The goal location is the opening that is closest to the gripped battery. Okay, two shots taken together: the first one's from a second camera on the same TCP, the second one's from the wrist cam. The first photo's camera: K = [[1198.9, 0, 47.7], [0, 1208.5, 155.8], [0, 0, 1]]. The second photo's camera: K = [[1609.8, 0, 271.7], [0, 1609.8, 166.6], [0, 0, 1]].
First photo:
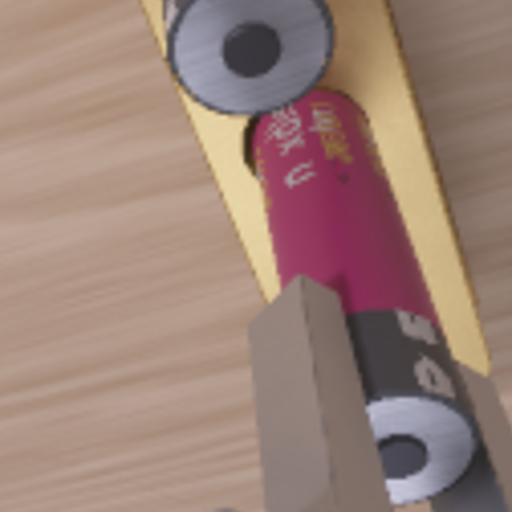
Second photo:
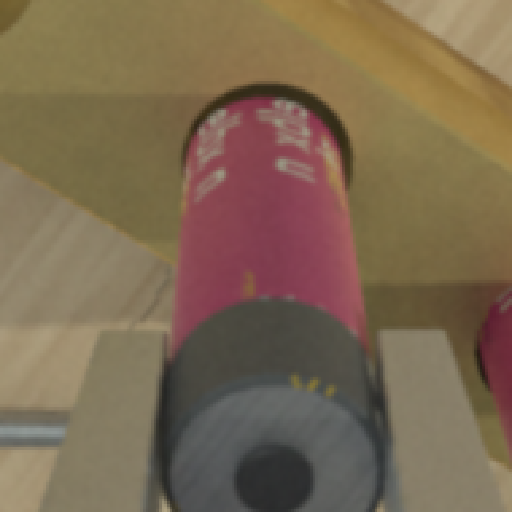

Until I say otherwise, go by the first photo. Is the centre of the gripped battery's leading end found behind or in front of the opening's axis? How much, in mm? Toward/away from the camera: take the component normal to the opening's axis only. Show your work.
The first photo: tip at [311, 140], opening at [305, 141]
The second photo: tip at [263, 170], opening at [267, 163]
Let g be the gap along the axis, d the offset away from the first photo's camera, and s the offset to the right in the first photo
s ≈ 0.9 mm
In the first photo it looks 0.1 mm out along the axis: 0.56 g + 0.83 d = 0.1
In the second photo it looks 0.8 mm out along the axis: 0.37 g - 0.59 d + 0.72 s = 0.8
Solving: g = 0.3 mm, d = -0.1 mm
So: In front, 0.1 mm
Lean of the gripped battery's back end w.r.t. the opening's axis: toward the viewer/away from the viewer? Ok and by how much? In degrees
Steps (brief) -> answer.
If it were straight, the gripped battery would be seen about 34° from end-on
It's seen about 33° from end-on
Its back end leans 34 - 33 = 1° toward the viewer, so its tip points away from the viewer
So: Toward, 1 degree
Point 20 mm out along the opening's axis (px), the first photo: [326, 217]
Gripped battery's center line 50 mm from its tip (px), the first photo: [371, 359]
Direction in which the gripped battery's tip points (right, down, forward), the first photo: [0.04, -0.54, 0.84]
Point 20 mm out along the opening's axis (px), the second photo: [268, 232]
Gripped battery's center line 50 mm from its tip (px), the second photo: [270, 382]
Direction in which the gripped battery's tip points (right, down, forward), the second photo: [-0.02, -0.37, 0.93]
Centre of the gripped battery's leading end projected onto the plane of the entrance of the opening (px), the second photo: [263, 169]
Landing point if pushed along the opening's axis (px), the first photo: [311, 139]
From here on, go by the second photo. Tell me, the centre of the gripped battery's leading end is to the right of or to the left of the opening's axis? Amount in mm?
Left, 0.5 mm
